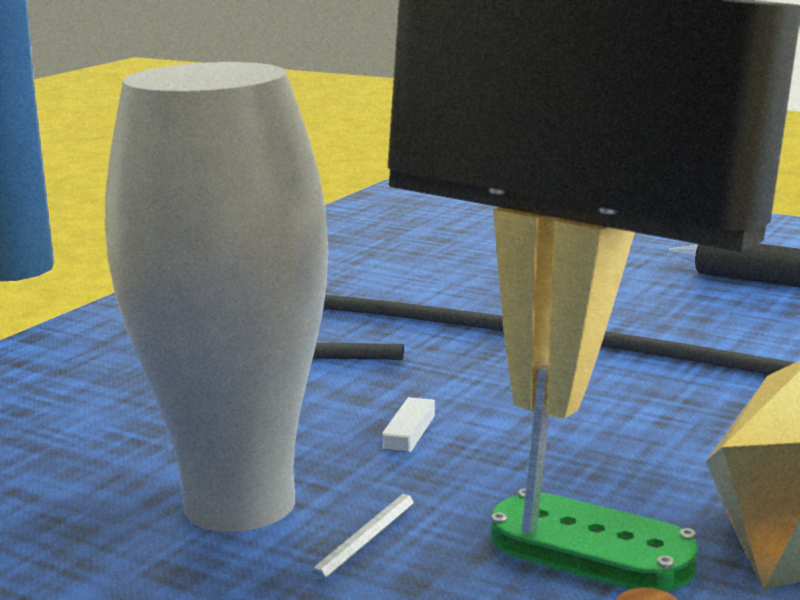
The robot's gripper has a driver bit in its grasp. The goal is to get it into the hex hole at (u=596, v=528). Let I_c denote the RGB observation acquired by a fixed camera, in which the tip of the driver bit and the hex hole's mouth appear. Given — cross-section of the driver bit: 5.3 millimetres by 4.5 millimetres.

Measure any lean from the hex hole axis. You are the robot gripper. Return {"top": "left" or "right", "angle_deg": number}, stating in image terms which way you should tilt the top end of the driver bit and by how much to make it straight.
{"top": "left", "angle_deg": 5}
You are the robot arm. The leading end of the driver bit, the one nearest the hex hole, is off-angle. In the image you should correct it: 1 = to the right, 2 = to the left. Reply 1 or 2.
1
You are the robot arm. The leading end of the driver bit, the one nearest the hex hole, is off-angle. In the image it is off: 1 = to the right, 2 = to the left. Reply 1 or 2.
2
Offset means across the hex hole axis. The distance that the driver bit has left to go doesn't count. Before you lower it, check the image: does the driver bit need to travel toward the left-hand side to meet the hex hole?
No
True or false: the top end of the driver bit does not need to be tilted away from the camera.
True
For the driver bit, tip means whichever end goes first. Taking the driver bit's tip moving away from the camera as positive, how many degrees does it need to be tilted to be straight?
5°
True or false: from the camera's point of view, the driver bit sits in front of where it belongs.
True
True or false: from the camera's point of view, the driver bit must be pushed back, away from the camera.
True
